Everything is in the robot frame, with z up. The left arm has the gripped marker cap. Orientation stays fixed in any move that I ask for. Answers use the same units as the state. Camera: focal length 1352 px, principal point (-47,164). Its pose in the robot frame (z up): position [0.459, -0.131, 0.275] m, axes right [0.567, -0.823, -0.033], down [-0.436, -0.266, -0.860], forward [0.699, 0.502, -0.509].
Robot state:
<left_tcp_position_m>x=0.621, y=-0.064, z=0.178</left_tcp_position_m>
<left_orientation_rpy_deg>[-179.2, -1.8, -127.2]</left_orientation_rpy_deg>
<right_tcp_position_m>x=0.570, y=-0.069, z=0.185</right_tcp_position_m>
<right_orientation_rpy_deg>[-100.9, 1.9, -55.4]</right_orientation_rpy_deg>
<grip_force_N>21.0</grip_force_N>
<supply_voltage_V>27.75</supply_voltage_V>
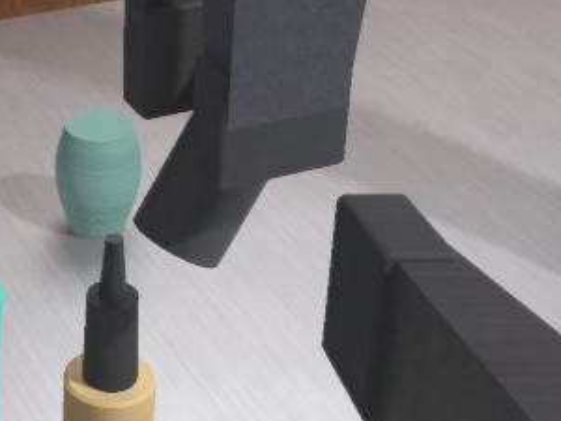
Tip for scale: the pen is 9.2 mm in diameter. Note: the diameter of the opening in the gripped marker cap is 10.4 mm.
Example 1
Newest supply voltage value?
27.75 V
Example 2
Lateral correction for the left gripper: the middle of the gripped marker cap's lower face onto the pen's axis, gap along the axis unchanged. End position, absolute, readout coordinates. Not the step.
x=0.622, y=-0.053, z=0.178
